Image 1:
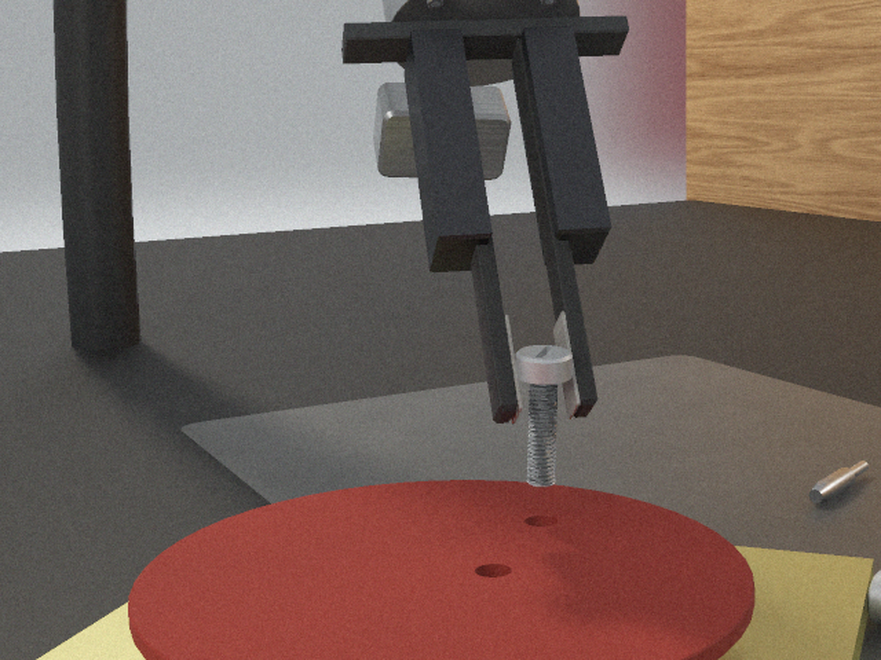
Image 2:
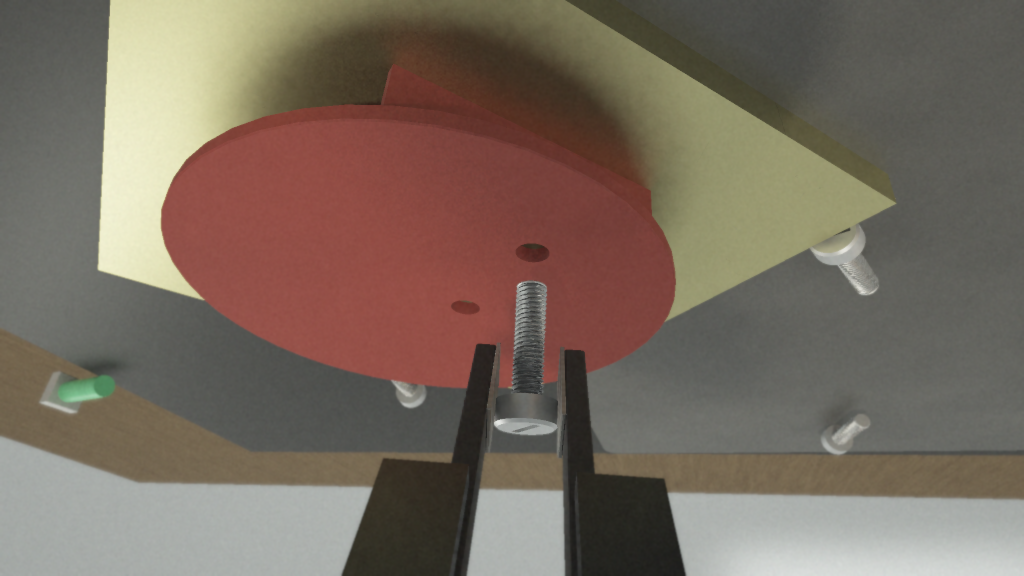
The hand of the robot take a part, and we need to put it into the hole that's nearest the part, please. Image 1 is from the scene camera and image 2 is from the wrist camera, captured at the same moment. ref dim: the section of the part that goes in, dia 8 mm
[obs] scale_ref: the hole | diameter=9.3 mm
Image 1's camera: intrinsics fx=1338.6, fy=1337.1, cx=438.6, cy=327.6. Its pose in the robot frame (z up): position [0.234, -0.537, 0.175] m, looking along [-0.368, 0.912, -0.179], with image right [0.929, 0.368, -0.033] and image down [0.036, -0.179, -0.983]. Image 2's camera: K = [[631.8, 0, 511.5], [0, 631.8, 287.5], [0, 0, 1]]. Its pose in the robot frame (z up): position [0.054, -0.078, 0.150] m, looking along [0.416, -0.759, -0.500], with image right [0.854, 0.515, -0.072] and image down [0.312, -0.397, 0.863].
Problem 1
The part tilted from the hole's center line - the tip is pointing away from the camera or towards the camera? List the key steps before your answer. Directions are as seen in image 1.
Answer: If it were straight, the part would be seen about 73° from end-on
It's seen about 68° from end-on
Its tail end leans 73 - 68 = 5° towards the camera, so its tip points away from the camera
So: Away
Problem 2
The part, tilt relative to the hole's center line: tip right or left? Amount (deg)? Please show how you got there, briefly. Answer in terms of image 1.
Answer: Tip at [541, 482]
30 mm back along its center line: [543, 378]
If it were straight, that would be at [538, 375]
The difference has a component of 4.5 px right
At about 3.74 px/mm, that's 4.5 / 3.74 = 1.2 mm
Its tail end leans asin(1.2 / 30) = 2° that way, so its tip points left
So: Left, 2 deg
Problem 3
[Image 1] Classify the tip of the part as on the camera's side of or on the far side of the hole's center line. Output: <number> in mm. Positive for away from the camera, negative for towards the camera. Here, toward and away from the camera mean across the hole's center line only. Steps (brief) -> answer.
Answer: Image 1: tip at [541, 482], hole at [541, 520]
Image 2: tip at [531, 286], hole at [532, 253]
Let g be the gap along the axis, d the offset away from image 1's camera, and s the offset to the right in image 1
s ≈ 0.3 mm
In image 1 it looks 10.5 mm out along the axis: 0.95 g + 0.32 d = 10.5
In image 2 it looks 8.6 mm out along the axis: 0.84 g - 0.54 d + 0.12 s = 8.6
Solving: g = 10.8 mm, d = 0.9 mm
So: 0.9
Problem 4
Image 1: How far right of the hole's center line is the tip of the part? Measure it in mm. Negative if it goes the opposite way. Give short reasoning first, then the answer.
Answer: Tip at [541, 482], hole at [541, 520]
Gap along the axis ≈ 10.8 mm
Pushed straight in, it lands at [541, 520]
Its miss has a component of 0.9 px right
Scale that way ≈ 3.65 px/mm
Offset = 0.9 / 3.65 = 0.2 mm
So: 0.2
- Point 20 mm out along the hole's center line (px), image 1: [539, 450]
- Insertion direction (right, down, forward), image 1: [0.03, 0.98, 0.18]
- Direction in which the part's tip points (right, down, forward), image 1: [0.00, 0.96, 0.27]
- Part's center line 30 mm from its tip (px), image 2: [526, 398]
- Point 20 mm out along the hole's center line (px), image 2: [528, 318]
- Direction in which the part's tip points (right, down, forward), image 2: [0.05, -0.91, 0.41]
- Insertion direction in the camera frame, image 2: [0.07, -0.86, 0.50]
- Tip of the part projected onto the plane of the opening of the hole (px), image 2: [534, 251]
